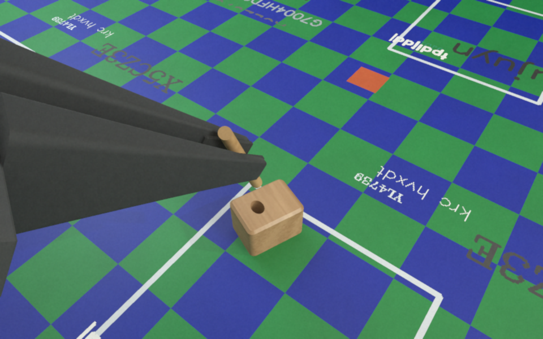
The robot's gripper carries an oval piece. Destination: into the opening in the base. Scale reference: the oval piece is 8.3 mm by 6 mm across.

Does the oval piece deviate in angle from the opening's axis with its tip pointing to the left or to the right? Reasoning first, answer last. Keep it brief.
Tip at [255, 181]
30 mm back along its center line: [234, 148]
If it were straight, that would be at [253, 138]
The difference has a component of 19.2 px to the left
At about 2.26 px/mm, that's 19.2 / 2.26 = 8.5 mm
Its tail end leans asin(8.5 / 30) = 16° that way, so its tip points to the right
Answer: right
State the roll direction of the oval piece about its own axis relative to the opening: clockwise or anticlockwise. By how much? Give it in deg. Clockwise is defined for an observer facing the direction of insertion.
0 degrees
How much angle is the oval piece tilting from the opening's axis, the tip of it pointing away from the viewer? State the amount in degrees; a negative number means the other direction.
7
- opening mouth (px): [257, 207]
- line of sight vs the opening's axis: 36 degrees
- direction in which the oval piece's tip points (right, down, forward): [0.28, 0.51, 0.81]
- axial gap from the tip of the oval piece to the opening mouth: 22.7 mm
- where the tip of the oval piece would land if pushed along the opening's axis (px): [257, 208]
